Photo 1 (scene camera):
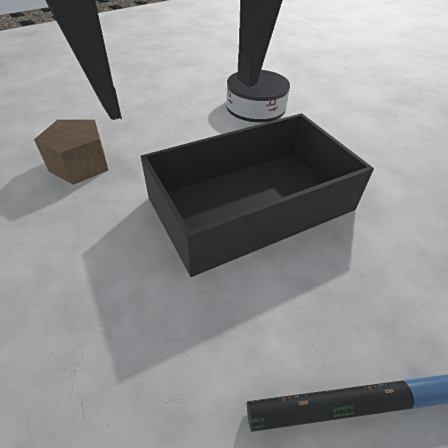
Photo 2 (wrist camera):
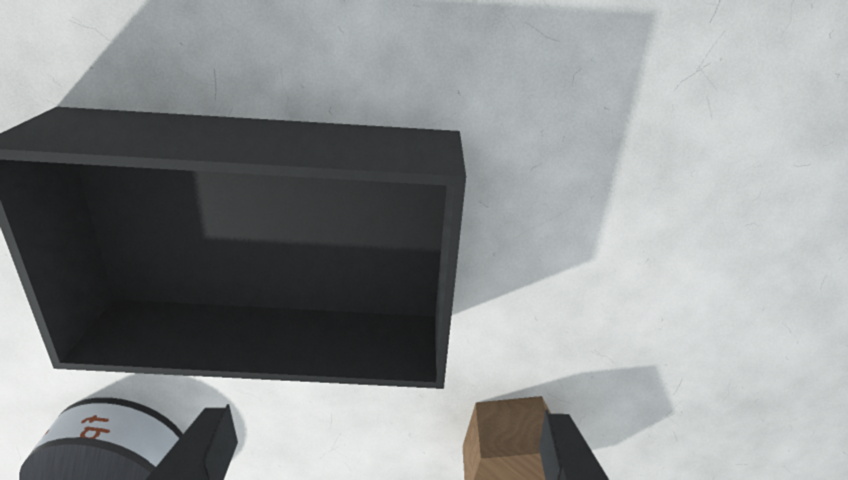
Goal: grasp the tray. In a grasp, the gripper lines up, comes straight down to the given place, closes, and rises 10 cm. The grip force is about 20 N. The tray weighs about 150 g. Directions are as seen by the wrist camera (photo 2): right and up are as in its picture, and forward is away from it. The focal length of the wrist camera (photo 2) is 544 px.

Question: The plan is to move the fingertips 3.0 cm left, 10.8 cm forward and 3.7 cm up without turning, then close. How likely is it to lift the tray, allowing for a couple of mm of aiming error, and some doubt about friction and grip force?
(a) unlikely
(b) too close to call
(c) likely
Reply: a

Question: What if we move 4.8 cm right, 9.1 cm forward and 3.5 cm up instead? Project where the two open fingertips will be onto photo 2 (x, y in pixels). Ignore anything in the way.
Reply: (411, 276) and (605, 279)

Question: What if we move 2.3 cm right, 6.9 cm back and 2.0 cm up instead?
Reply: (225, 442) and (783, 452)
